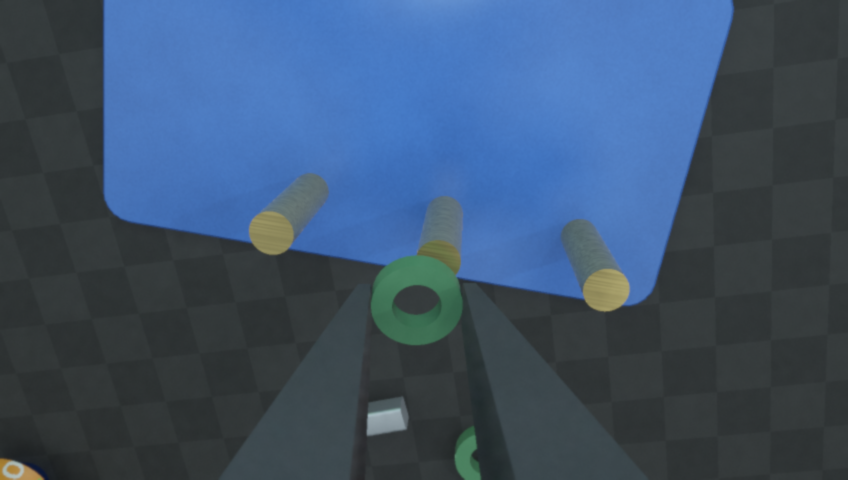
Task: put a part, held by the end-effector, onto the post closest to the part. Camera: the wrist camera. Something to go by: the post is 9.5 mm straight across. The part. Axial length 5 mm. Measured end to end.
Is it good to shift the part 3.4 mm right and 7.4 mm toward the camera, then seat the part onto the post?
No. Tilt the part's tail end 7 degrees left and 6 degrees toward the camera, pivoting on its leading end. Then make that move, and guide it straight on.
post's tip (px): (438, 261)
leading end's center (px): (416, 294)
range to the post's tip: 13.8 cm
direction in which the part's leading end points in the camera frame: [-0.04, -0.43, 0.90]
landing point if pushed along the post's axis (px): (416, 291)
